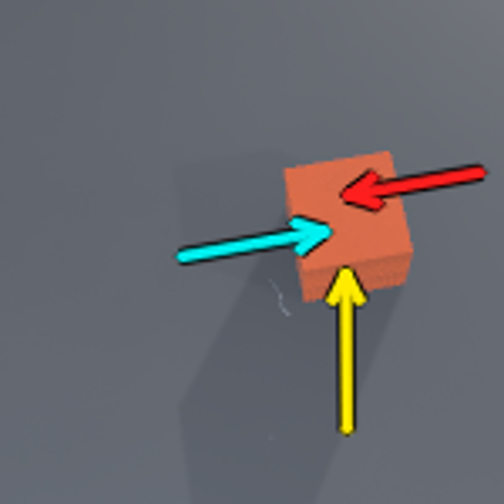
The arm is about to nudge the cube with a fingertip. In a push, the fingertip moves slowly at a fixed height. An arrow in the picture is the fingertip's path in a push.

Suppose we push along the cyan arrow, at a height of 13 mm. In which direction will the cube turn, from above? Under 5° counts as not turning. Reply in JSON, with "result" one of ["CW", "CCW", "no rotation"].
{"result": "no rotation"}

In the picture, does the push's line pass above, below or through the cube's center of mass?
Through it

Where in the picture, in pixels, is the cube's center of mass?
(346, 228)

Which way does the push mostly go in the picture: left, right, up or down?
right
